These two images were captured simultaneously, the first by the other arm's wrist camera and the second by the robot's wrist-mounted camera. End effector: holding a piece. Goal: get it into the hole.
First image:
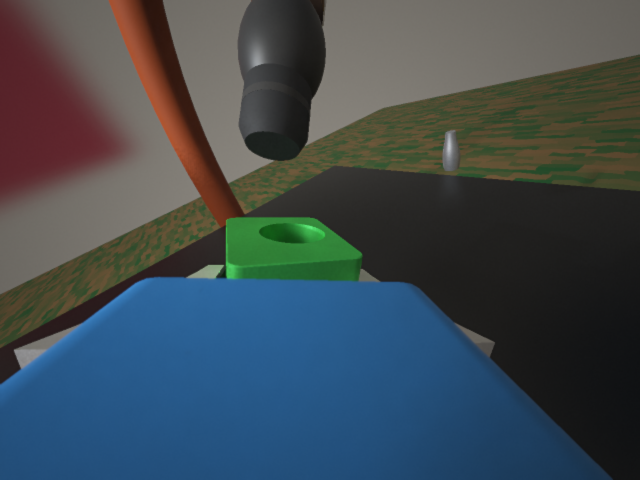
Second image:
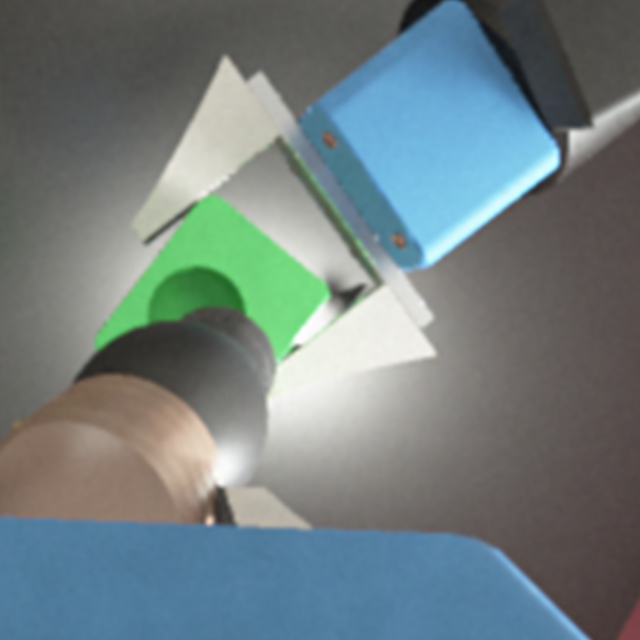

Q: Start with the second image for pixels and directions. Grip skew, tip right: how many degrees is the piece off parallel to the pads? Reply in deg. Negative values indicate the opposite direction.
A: 22

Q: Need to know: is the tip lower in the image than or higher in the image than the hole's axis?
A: Lower

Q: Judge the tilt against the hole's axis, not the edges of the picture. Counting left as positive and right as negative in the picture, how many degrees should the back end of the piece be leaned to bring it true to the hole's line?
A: -23°

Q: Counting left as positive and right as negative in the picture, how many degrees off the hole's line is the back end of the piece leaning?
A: 23°

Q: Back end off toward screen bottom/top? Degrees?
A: Toward screen bottom, 14°
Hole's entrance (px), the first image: (292, 232)
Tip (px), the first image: (272, 147)
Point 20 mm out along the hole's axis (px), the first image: (295, 184)
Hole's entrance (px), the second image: (197, 316)
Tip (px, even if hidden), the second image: (224, 357)
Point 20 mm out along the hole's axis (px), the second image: (206, 314)
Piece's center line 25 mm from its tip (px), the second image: (194, 391)
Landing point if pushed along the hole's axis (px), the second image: (205, 352)
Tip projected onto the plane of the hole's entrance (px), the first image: (271, 227)

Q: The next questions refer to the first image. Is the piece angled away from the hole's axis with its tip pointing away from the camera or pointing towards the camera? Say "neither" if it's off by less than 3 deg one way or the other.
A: Towards

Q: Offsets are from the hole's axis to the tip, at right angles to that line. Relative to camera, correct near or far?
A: Near

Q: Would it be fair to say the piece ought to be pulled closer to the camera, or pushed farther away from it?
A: pulled
